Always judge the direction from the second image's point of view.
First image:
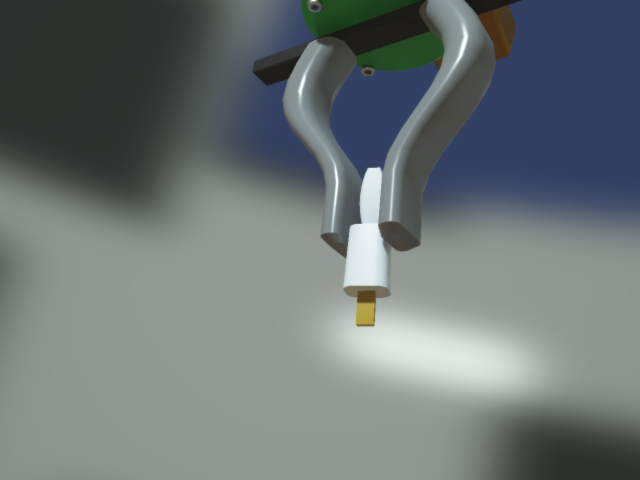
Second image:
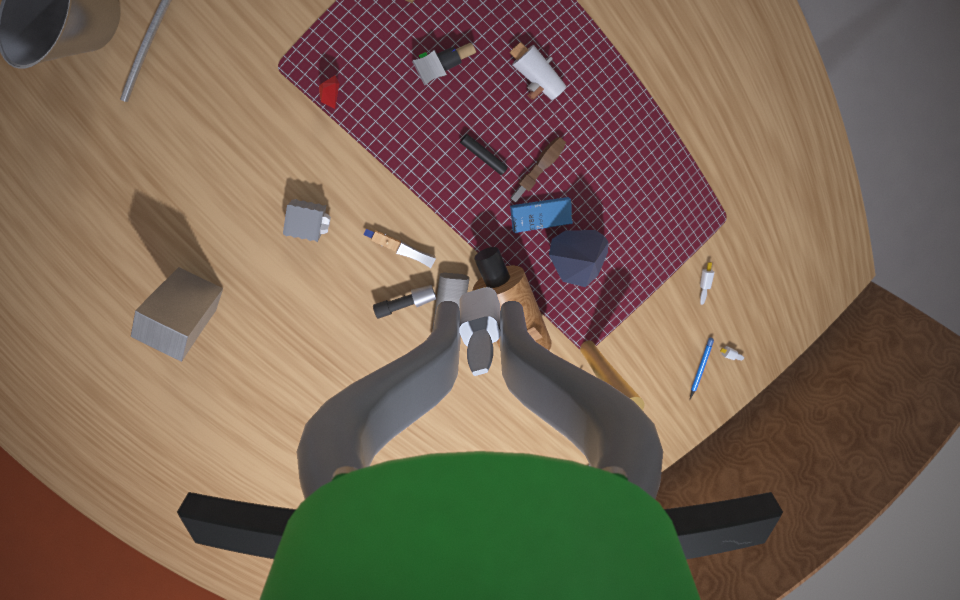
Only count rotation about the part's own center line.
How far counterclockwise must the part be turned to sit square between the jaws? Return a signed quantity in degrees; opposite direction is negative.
-18
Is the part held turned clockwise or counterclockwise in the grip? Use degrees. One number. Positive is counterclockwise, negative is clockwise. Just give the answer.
18
